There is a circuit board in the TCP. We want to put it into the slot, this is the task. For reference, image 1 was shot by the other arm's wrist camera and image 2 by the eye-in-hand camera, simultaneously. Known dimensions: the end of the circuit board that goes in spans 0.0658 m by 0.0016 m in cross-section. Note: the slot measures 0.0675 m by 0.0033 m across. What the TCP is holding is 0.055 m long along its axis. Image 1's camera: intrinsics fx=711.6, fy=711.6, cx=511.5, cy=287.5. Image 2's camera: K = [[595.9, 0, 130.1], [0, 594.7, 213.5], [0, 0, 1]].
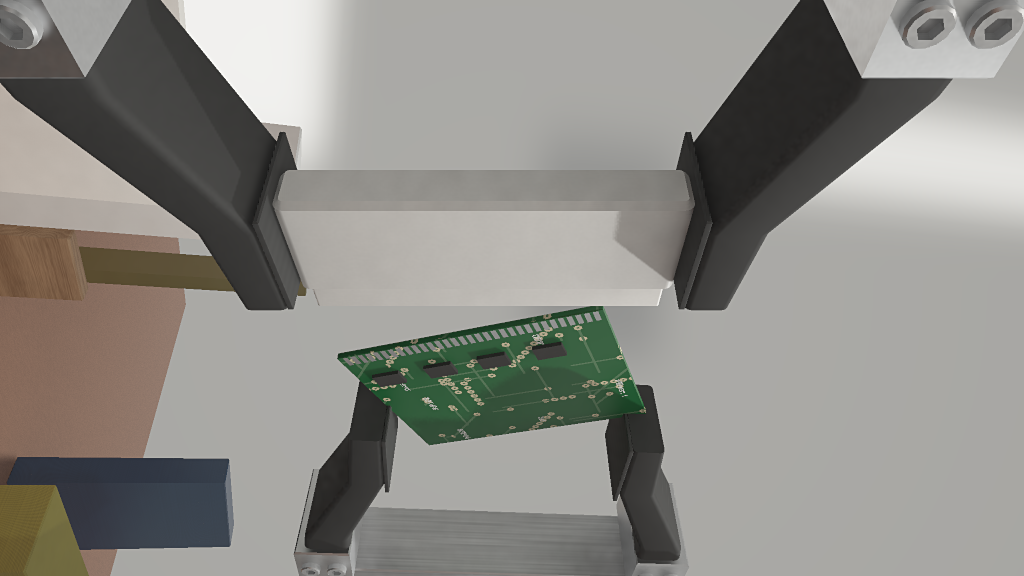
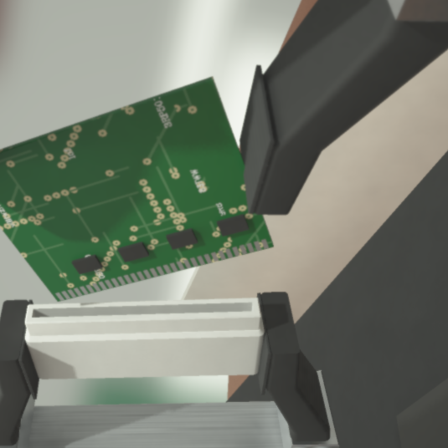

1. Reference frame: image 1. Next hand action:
Tilt the circuit board's tail end 18.6° left, pivoting on its leading end. Move the circuit board 6 mm right and 1 mm to the near side. Then slide it straight in.
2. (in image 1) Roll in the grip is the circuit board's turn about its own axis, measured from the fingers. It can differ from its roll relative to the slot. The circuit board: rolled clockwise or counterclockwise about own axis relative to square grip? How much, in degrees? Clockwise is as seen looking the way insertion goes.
Clockwise, 1.0°
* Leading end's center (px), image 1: (463, 332)
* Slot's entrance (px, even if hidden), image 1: (488, 293)
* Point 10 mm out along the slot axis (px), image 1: (489, 320)
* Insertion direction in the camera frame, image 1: [0.00, -0.61, -0.79]
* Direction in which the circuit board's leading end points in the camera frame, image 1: [-0.32, -0.55, -0.77]
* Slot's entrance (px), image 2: (141, 309)
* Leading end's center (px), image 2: (160, 274)
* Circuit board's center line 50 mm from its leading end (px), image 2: (85, 141)
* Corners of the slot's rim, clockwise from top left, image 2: (33, 308), (252, 302), (254, 311), (31, 317)
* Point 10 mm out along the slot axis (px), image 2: (139, 289)
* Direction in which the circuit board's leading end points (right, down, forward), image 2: [0.38, 0.69, 0.62]
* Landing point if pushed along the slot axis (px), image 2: (162, 307)
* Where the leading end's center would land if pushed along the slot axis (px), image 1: (459, 290)
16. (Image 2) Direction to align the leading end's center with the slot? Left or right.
Left
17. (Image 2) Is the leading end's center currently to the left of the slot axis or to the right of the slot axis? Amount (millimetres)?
Right, 6 mm
